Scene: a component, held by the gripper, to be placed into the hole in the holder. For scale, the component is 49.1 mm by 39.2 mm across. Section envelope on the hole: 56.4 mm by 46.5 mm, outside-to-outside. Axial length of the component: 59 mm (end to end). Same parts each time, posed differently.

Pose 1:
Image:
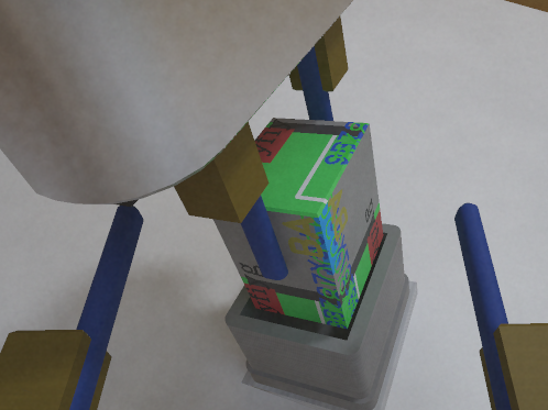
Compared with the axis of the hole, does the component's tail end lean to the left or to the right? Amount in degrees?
0 degrees

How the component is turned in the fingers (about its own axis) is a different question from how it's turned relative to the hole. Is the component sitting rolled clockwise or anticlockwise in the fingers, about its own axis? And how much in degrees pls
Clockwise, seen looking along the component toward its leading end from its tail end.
0 degrees

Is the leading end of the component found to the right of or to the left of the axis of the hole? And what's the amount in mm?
2.3 mm right
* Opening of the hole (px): (317, 271)
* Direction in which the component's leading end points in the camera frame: [0.15, 0.72, 0.68]

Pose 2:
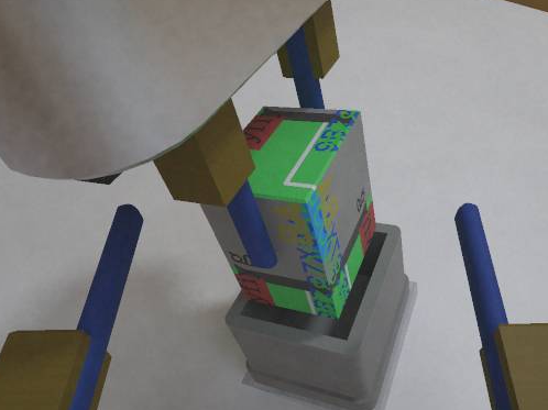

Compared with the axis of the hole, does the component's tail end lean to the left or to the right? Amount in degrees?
0 degrees

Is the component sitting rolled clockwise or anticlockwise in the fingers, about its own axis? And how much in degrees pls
0 degrees

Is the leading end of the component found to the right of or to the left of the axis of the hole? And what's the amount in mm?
0.0 mm
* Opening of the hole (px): (317, 271)
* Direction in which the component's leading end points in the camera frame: [0.15, 0.72, 0.68]

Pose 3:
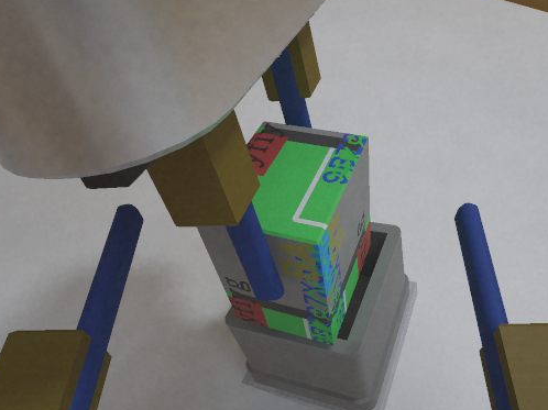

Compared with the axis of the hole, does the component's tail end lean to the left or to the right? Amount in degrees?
4 degrees right

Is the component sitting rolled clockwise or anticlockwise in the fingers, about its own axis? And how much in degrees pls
8 degrees clockwise

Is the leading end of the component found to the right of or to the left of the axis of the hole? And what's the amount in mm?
4.8 mm left
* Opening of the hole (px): (317, 271)
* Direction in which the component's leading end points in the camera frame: [0.06, 0.68, 0.73]

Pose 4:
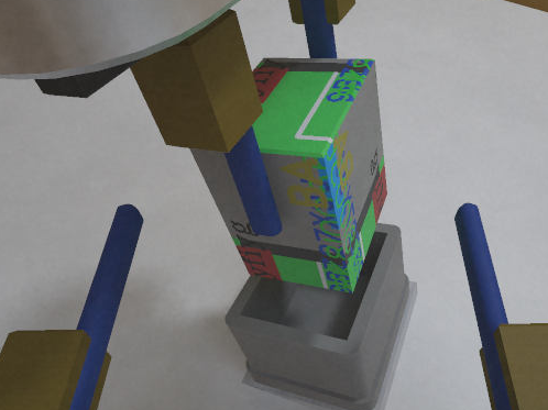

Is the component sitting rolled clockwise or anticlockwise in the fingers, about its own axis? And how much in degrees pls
2 degrees anticlockwise

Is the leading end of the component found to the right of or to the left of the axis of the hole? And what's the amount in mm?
6.0 mm right
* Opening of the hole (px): (317, 271)
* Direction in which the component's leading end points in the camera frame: [0.14, 0.69, 0.71]

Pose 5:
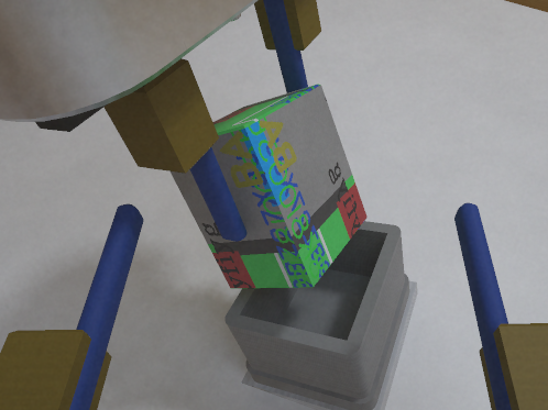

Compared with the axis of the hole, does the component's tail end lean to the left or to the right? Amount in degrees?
6 degrees left

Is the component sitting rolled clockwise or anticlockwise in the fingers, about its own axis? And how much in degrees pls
2 degrees anticlockwise

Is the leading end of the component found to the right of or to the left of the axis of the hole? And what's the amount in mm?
3.6 mm left
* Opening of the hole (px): (317, 271)
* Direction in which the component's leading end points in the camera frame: [0.33, 0.87, 0.38]

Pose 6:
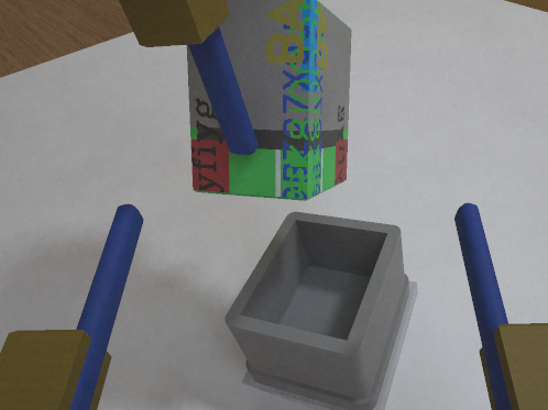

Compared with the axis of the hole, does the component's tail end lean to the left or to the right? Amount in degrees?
17 degrees right

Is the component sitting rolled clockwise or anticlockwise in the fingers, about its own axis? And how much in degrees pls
1 degree clockwise

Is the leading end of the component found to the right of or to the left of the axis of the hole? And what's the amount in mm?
5.0 mm left
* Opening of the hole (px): (317, 271)
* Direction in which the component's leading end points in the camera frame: [-0.03, 0.97, 0.22]

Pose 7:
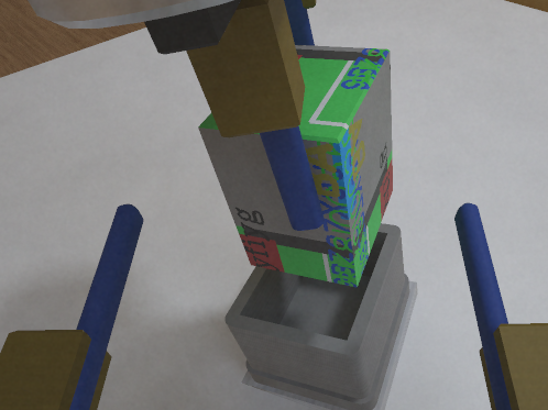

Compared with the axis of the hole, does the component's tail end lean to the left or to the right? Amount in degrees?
2 degrees right

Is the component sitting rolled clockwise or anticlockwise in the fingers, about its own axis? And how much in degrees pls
19 degrees clockwise

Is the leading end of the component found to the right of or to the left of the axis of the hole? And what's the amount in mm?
8.1 mm right
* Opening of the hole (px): (317, 271)
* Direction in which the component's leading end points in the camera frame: [0.10, 0.70, 0.71]

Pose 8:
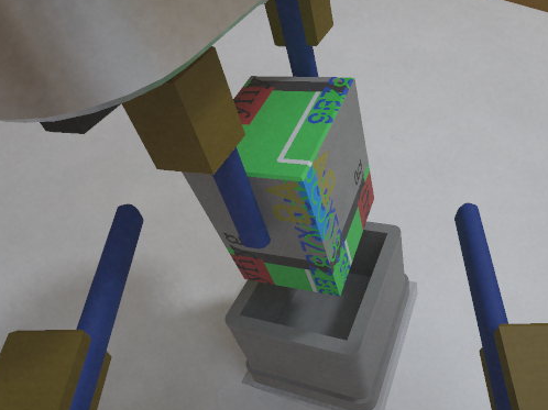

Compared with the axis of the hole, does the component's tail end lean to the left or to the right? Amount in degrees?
2 degrees left

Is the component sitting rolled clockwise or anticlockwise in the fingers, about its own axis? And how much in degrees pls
0 degrees

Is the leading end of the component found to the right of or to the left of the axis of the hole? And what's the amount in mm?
1.9 mm right
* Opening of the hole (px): (317, 271)
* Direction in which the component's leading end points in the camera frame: [0.17, 0.66, 0.74]
